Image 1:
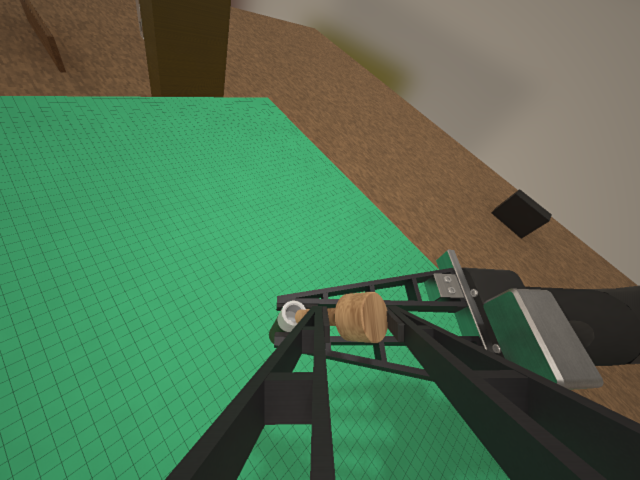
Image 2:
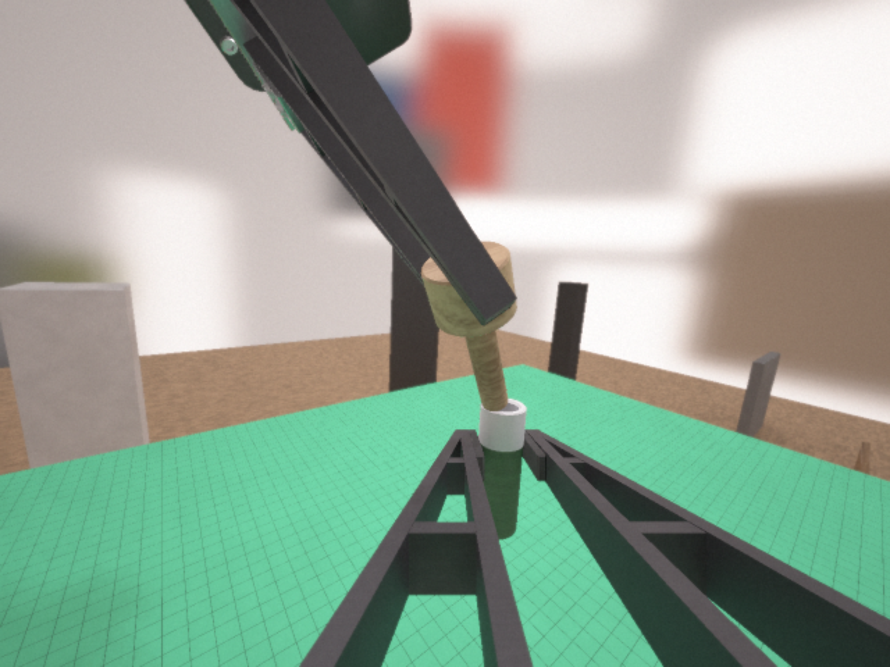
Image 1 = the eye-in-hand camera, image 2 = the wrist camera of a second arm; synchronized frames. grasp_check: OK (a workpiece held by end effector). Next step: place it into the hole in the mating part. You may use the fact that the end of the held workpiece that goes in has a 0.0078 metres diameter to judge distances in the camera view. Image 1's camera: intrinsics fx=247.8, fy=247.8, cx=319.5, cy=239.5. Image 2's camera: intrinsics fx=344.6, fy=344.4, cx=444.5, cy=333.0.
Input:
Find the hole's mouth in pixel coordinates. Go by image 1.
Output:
[294, 312]
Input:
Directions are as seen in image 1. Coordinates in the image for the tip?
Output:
[300, 317]
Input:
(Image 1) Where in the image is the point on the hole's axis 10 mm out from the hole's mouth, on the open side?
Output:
[299, 305]
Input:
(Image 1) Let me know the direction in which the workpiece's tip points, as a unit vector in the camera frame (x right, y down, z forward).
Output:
[-0.71, 0.21, 0.67]
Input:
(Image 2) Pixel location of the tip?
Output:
[494, 400]
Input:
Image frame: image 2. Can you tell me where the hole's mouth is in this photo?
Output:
[503, 404]
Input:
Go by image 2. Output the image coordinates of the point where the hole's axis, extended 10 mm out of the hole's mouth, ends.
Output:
[505, 372]
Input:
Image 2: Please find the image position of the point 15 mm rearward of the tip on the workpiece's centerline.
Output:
[486, 363]
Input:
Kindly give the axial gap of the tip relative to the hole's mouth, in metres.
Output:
0.002 m
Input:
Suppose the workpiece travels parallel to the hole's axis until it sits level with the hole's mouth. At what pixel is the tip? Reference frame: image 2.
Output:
[494, 408]
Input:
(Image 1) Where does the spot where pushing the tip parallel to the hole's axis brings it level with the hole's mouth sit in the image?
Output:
[299, 318]
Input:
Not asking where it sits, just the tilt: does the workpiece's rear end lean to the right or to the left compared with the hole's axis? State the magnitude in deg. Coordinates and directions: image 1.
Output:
Right, 27°
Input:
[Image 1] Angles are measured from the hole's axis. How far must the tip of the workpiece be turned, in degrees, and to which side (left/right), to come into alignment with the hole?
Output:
27 degrees, right
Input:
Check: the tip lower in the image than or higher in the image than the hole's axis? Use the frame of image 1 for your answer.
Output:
Lower
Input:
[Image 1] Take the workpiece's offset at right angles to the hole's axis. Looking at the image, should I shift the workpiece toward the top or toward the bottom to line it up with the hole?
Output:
Shift it toward the top of the image.
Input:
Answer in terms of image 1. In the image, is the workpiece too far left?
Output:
No
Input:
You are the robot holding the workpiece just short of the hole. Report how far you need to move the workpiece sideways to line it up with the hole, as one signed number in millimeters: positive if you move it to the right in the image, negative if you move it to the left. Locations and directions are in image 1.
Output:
-3 mm
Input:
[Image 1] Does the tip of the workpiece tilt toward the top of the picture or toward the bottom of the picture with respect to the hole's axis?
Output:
Up
